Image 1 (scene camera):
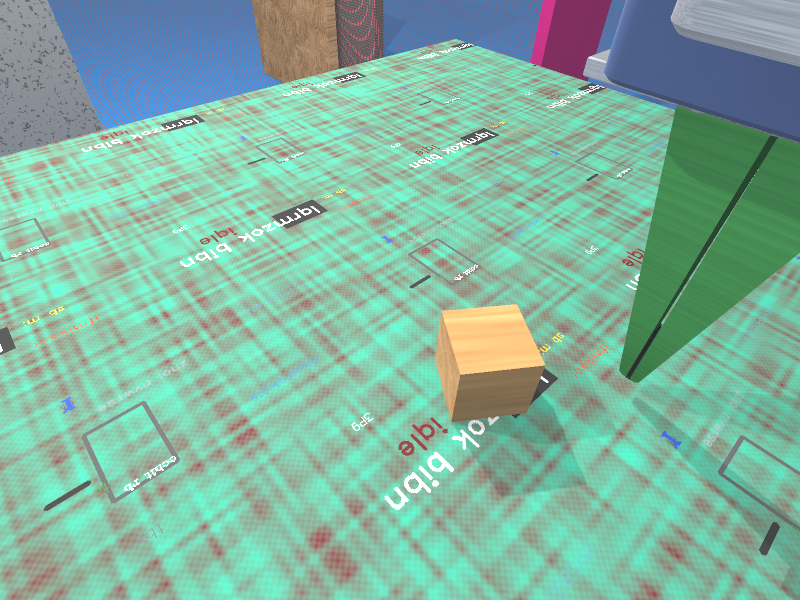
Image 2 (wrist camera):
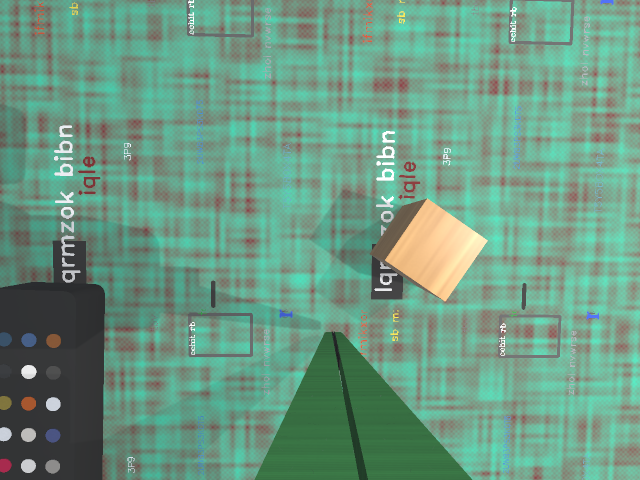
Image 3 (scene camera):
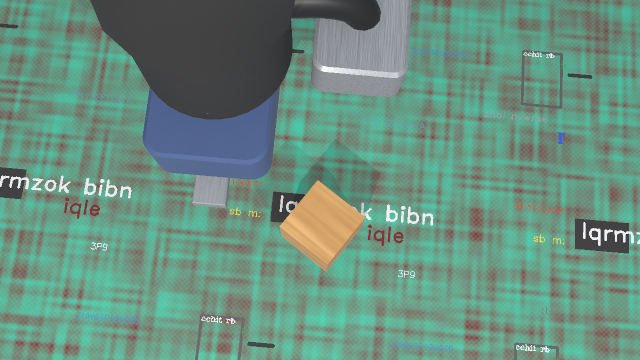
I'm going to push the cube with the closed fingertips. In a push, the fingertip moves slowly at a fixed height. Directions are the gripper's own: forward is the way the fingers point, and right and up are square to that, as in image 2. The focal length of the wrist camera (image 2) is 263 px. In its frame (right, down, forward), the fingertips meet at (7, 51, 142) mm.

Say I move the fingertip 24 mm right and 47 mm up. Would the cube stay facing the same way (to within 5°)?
No.
